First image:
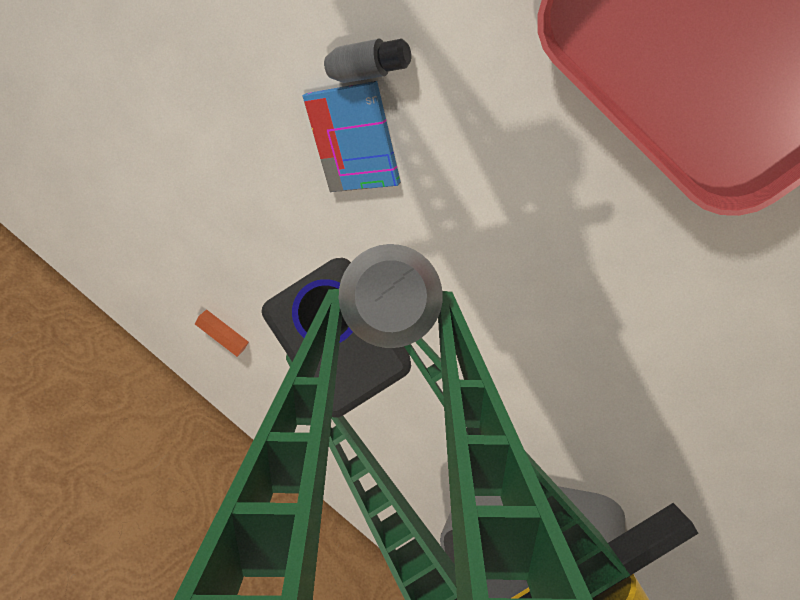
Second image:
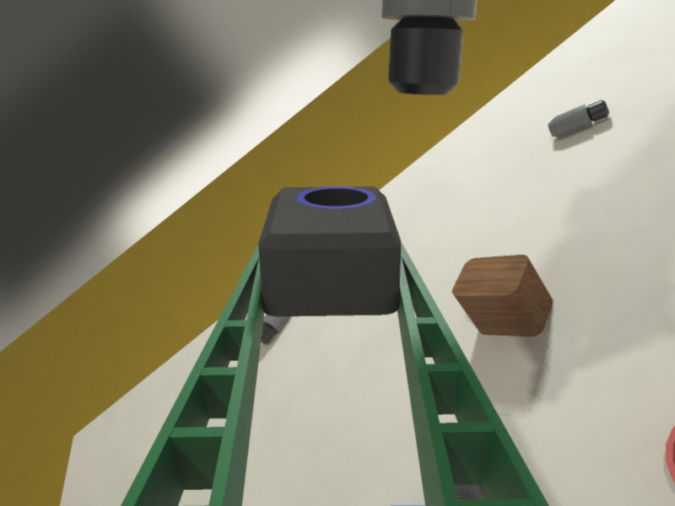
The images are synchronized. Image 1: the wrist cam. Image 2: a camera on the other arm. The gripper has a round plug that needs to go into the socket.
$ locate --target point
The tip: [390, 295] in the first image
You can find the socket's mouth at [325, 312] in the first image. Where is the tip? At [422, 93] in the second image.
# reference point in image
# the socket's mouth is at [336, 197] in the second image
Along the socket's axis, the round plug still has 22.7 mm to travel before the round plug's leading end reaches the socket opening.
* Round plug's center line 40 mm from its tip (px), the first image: [390, 296]
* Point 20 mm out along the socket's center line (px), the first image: [317, 320]
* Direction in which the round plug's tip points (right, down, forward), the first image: [-0.02, -0.01, 1.00]
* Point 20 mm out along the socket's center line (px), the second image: [335, 105]
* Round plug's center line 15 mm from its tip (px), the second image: [428, 12]
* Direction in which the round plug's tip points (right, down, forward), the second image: [-0.03, 0.94, 0.33]
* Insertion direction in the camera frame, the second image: [0.01, 0.93, 0.37]
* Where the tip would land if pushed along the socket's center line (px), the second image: [417, 201]
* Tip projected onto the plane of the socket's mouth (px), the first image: [390, 289]
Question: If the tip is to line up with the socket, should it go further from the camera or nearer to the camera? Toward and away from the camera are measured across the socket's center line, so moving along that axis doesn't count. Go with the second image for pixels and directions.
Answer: Further
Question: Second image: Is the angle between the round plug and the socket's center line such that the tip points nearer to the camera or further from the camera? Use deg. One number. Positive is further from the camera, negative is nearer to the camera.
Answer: -3.0
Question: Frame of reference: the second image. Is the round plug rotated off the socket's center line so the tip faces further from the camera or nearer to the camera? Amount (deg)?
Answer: Nearer, 3.0 degrees
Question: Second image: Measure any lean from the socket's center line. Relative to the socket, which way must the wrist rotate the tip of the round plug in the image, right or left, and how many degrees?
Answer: Right, 1.8 degrees
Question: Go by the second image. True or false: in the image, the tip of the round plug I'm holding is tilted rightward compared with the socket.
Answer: False
